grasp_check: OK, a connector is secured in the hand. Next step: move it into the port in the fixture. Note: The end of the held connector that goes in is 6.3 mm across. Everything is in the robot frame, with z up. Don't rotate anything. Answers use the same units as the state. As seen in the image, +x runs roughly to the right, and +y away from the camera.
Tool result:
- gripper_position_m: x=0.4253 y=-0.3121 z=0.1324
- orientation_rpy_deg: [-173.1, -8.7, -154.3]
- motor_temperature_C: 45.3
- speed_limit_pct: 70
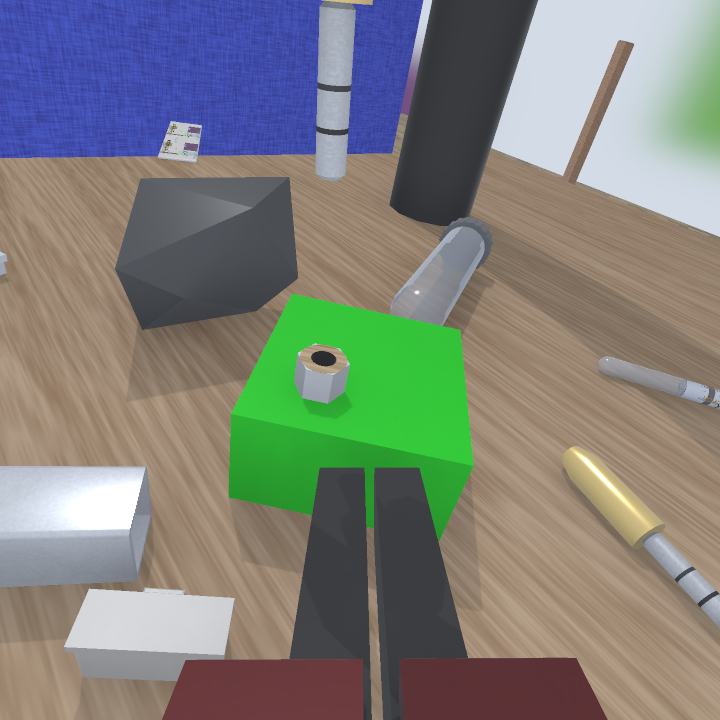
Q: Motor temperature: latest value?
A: 45.3 C
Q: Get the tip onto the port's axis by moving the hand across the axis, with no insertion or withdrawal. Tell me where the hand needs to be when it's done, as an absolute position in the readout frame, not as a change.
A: x=0.4300 y=-0.3102 z=0.1324
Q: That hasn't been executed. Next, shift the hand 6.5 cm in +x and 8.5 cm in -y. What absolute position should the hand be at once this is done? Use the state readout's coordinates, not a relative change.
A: x=0.4903 y=-0.3971 z=0.1324
